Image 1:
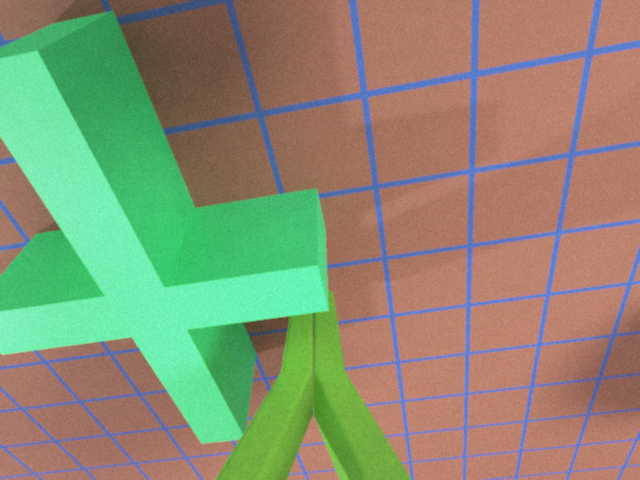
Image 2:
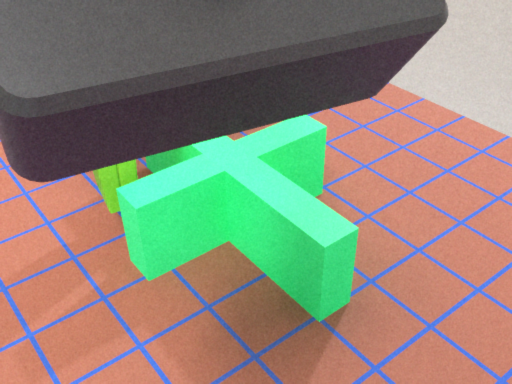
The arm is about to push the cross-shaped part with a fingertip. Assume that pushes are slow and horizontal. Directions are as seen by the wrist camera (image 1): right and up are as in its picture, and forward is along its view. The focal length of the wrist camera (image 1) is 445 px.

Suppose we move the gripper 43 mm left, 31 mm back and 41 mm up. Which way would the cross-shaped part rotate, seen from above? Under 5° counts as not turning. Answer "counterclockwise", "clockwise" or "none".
counterclockwise
